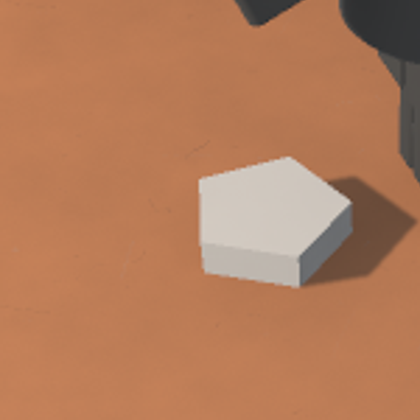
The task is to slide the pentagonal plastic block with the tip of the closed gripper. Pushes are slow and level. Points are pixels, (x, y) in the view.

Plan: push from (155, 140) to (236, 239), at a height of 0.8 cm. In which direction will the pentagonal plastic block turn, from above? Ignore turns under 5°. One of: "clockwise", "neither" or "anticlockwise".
anticlockwise

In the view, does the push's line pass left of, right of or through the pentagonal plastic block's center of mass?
Left of it

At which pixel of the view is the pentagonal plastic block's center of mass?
(269, 221)

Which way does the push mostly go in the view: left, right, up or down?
down
